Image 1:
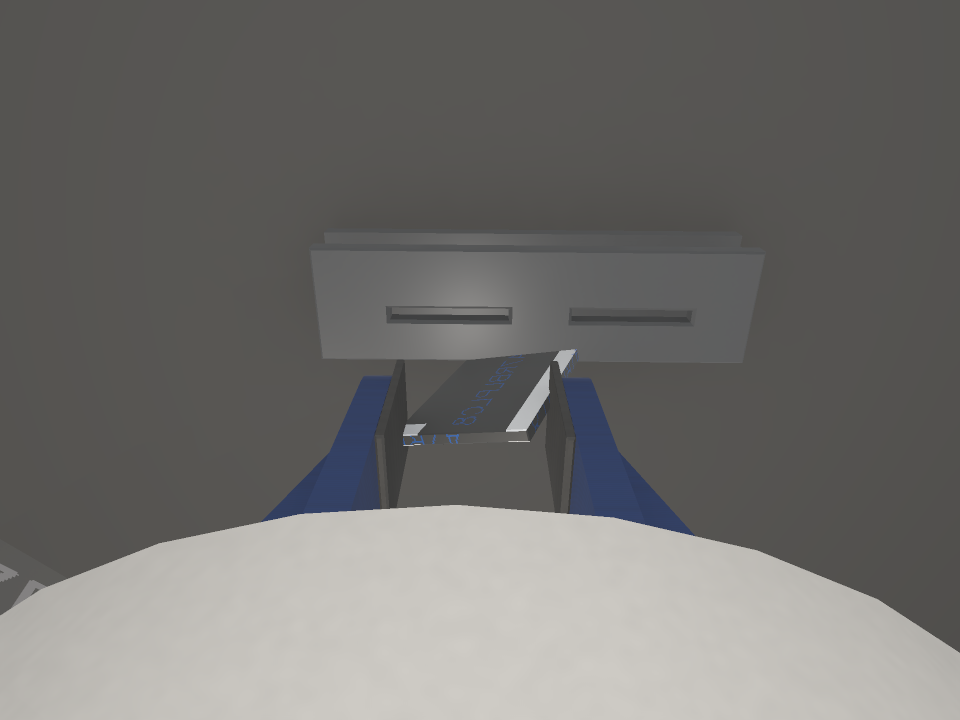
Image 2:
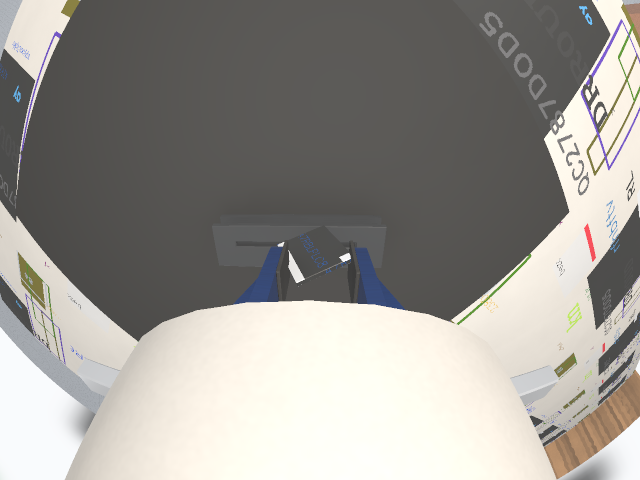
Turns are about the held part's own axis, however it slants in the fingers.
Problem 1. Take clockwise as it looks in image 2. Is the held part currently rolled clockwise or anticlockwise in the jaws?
anticlockwise

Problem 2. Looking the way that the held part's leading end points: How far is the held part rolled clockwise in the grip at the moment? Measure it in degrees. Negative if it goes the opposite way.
-16

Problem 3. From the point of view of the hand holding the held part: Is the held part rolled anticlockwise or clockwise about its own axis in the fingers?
anticlockwise
